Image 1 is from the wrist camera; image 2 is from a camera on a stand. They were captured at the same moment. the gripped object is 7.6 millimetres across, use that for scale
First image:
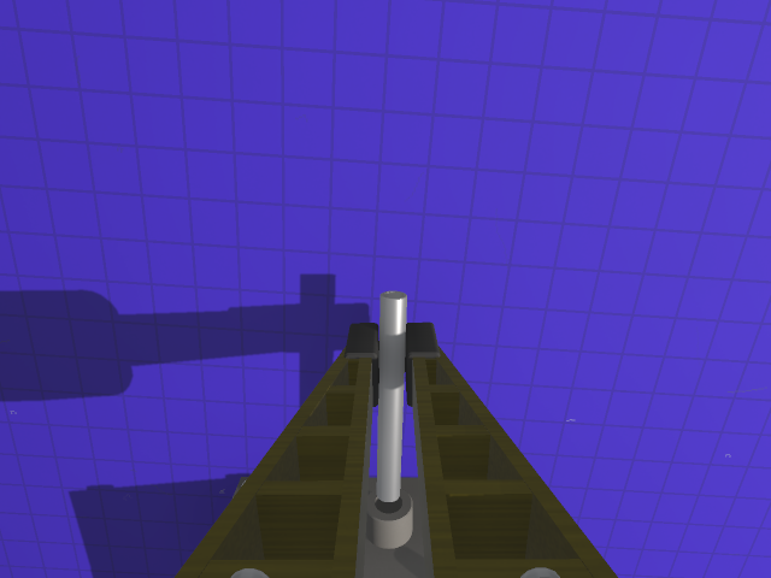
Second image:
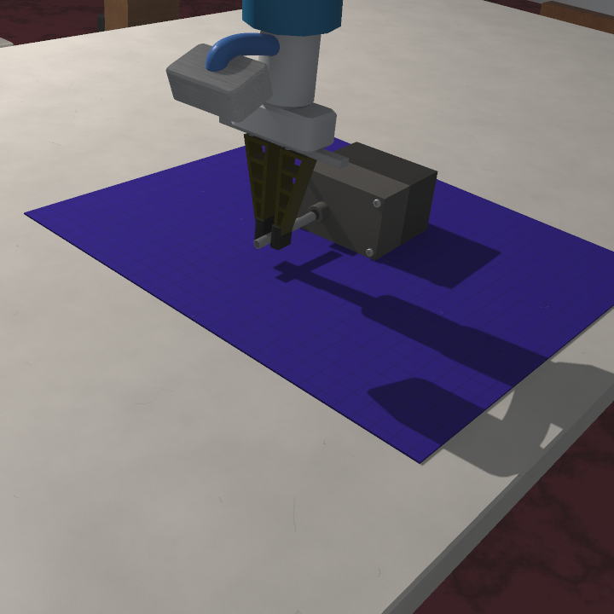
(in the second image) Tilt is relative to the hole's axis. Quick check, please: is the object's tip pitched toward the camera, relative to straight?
Yes
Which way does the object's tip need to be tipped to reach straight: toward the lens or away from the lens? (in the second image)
Away from the lens, by 2.6°.
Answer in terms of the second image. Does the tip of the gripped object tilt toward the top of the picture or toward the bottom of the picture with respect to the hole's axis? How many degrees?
Up, 0.7°
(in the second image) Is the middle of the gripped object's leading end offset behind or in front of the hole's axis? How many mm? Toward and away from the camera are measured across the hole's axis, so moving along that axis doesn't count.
In front, 0.1 mm
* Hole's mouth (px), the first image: [388, 502]
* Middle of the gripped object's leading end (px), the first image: [388, 493]
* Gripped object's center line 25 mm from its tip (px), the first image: [390, 426]
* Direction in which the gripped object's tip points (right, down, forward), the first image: [-0.02, 0.95, 0.30]
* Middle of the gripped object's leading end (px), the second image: [312, 216]
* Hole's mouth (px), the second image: [315, 214]
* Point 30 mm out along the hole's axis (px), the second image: [292, 226]
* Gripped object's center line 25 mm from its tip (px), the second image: [292, 226]
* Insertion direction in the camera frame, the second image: [0.60, -0.37, 0.71]
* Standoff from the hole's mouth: 3.7 mm
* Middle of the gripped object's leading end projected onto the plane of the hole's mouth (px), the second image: [315, 214]
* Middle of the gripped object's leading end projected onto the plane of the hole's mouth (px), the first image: [388, 502]
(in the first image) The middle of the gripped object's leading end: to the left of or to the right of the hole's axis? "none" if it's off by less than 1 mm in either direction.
none
